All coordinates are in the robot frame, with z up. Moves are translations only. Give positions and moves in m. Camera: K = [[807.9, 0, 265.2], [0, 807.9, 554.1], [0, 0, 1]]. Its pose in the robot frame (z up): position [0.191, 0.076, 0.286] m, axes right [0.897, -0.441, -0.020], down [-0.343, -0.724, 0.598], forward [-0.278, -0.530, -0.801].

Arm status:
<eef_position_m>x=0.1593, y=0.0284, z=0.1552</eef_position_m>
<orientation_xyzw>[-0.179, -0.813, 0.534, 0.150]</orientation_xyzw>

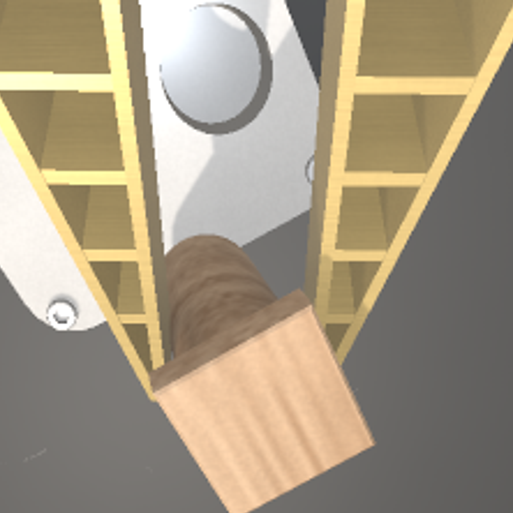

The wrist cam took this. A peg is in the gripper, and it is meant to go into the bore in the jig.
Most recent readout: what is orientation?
[-0.179, -0.813, 0.534, 0.150]

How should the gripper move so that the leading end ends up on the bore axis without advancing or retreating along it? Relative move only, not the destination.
x=0.0197, y=0.0312, z=-0.0028
